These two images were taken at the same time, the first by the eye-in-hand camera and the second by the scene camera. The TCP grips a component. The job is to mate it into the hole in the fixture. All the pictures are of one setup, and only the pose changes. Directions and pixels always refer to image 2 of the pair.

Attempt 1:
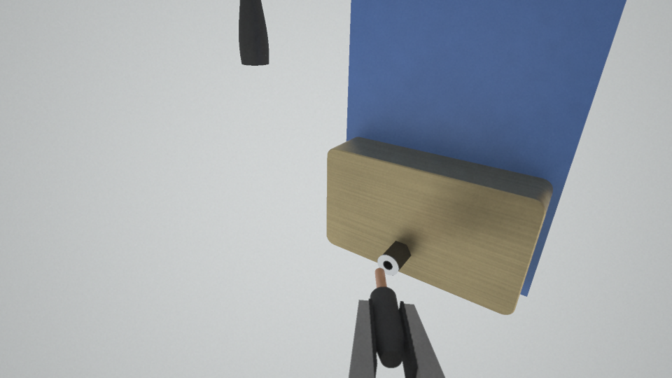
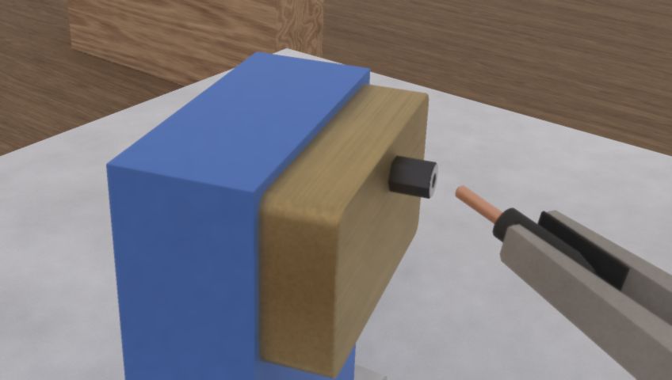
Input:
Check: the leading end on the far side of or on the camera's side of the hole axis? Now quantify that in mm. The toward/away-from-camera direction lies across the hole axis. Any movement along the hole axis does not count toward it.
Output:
far side, 0.8 mm
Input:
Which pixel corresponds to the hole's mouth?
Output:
(433, 180)
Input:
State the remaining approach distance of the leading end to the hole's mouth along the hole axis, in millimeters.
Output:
7.5 mm

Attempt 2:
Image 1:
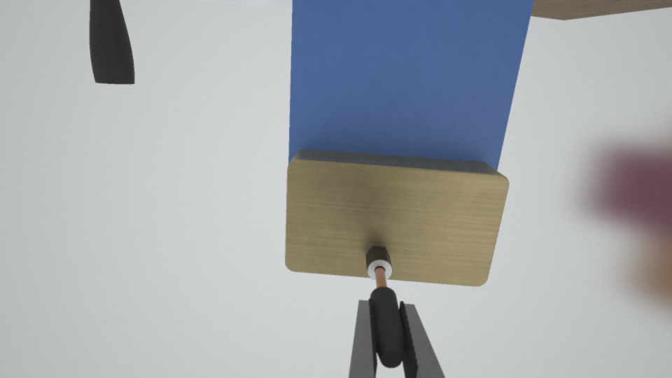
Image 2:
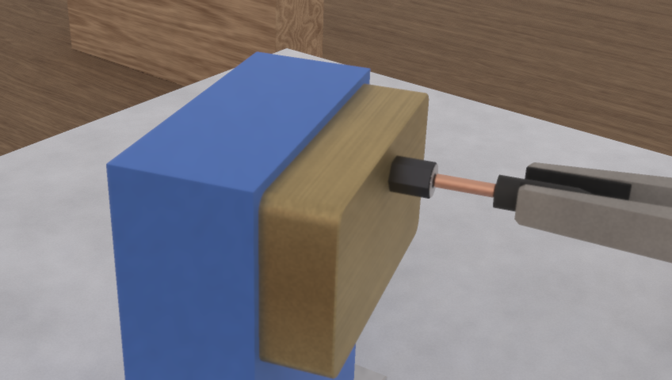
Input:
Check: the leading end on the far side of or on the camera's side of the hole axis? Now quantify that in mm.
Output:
camera's side, 0.1 mm
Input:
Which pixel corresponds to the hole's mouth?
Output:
(433, 180)
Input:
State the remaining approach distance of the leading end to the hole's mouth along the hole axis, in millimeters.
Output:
0.2 mm

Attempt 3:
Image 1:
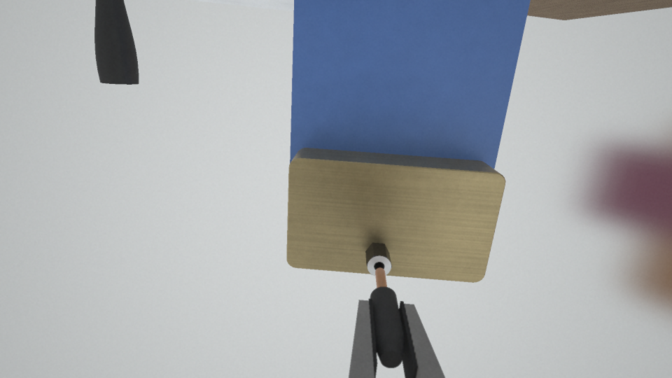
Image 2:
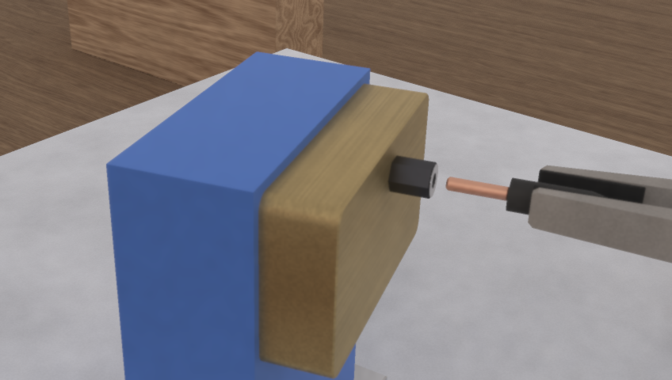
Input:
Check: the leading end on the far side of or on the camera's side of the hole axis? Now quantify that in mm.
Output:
0.0 mm
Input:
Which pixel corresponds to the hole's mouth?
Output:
(433, 180)
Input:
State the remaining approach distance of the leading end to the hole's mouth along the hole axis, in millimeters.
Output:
3.9 mm

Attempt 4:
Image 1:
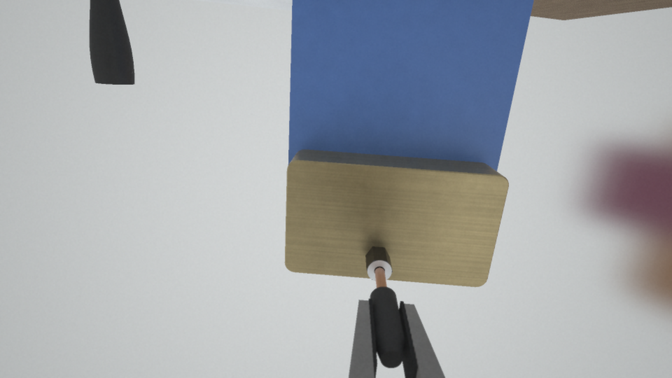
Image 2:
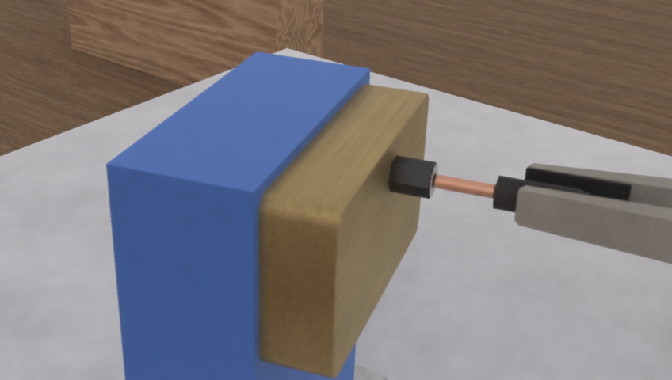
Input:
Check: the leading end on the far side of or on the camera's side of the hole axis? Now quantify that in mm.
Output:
0.0 mm
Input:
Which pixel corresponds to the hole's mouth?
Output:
(433, 180)
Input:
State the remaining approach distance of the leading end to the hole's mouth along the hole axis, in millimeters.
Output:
0.2 mm

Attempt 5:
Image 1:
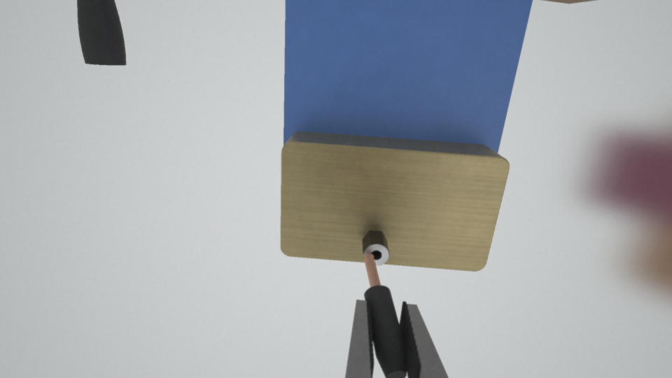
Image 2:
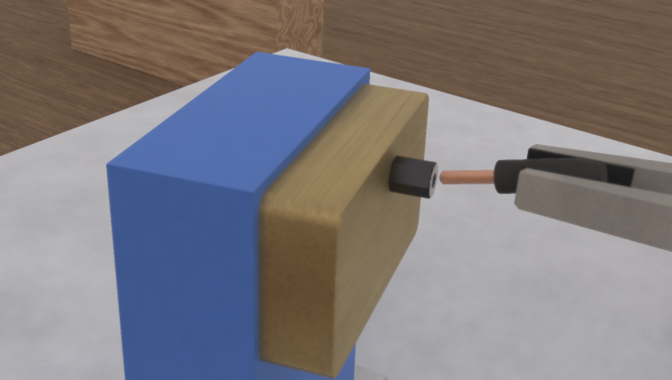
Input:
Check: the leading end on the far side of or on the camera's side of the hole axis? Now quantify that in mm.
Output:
far side, 2.9 mm
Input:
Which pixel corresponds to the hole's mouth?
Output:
(433, 180)
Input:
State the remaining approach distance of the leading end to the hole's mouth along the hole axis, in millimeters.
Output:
1.5 mm

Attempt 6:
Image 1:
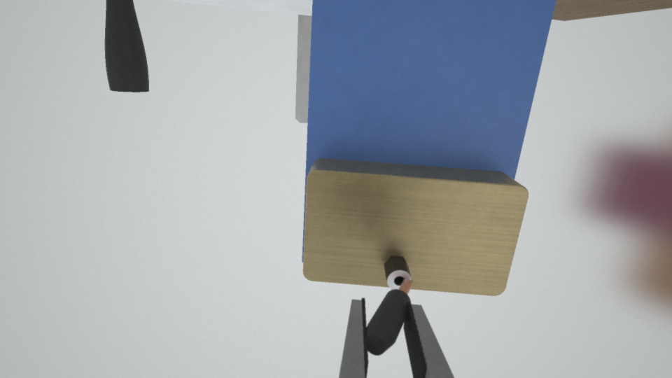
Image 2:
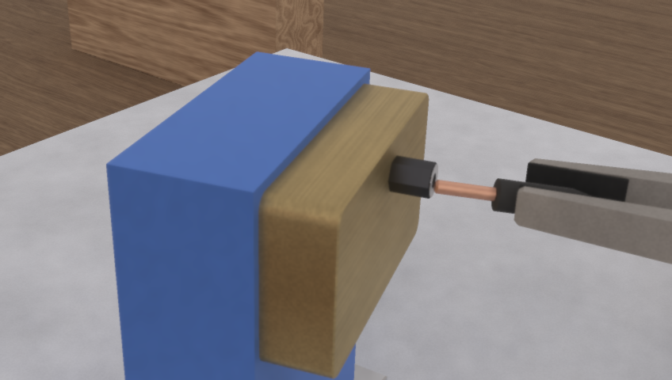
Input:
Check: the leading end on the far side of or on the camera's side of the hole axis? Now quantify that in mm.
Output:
camera's side, 2.9 mm
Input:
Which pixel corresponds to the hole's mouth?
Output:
(433, 180)
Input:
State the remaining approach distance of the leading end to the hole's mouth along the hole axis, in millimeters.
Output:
1.1 mm
